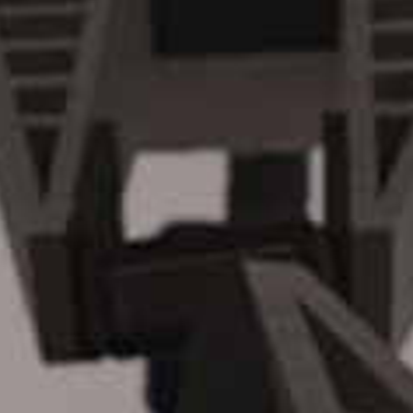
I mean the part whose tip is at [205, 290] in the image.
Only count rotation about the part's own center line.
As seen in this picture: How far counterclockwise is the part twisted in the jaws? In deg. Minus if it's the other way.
+7.9

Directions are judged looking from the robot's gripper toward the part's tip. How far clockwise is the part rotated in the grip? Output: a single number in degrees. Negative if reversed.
+7.9

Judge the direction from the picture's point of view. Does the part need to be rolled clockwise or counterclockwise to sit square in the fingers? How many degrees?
clockwise, 7.9°

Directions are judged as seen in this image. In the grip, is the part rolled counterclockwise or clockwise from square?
counterclockwise
